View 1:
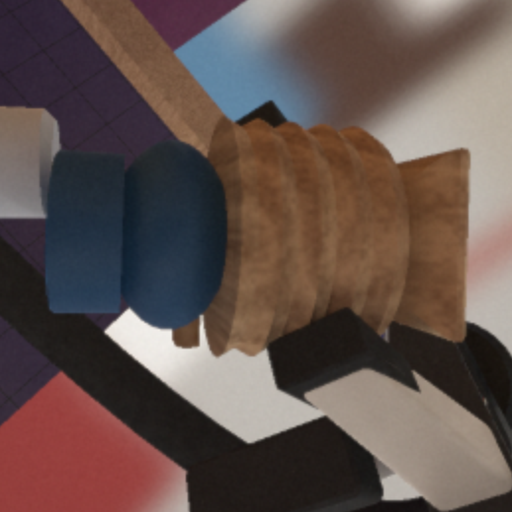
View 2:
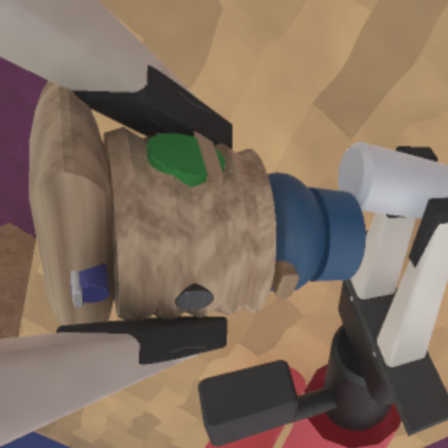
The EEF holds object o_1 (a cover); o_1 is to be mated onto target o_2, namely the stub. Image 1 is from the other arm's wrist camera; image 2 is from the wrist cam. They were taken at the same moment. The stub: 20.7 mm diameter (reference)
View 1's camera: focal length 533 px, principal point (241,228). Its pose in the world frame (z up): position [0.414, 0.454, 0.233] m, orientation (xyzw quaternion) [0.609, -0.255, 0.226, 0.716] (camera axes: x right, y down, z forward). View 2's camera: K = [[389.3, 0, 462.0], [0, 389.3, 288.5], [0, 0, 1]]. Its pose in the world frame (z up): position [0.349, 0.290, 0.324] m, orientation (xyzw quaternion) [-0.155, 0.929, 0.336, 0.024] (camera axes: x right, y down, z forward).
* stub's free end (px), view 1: (56,164)
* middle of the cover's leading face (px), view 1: (56,231)
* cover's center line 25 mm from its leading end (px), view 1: (203,235)
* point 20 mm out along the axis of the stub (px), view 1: (161,166)
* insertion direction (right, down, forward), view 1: [-0.97, 0.00, -0.24]
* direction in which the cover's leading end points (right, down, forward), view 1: [-0.98, -0.03, -0.22]
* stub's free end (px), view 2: (350,174)
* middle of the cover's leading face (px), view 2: (343,236)
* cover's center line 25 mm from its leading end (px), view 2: (257,233)
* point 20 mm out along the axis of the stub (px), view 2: (282,161)
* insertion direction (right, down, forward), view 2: [0.72, -0.02, 0.69]
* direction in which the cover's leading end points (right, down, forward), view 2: [0.72, -0.06, 0.69]
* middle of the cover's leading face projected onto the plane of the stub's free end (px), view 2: (347,236)
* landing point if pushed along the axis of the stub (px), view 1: (49,231)
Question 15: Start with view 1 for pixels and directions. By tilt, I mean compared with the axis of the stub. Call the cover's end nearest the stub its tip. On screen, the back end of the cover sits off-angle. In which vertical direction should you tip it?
Up
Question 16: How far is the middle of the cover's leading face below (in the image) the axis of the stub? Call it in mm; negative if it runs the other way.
12.1
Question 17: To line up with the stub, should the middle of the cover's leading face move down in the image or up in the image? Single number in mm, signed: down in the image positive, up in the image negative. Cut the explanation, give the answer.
-12.1
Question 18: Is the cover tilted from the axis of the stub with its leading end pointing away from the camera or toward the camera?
away
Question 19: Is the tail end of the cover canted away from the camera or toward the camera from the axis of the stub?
toward
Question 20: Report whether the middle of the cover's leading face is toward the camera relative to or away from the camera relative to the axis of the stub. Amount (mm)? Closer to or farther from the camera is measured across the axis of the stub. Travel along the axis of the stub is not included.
14.6 mm toward
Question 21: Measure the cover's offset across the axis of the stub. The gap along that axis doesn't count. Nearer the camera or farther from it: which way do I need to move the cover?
Farther from it.
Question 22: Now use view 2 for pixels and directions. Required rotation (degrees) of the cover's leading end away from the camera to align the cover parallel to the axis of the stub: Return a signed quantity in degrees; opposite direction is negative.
-0.5
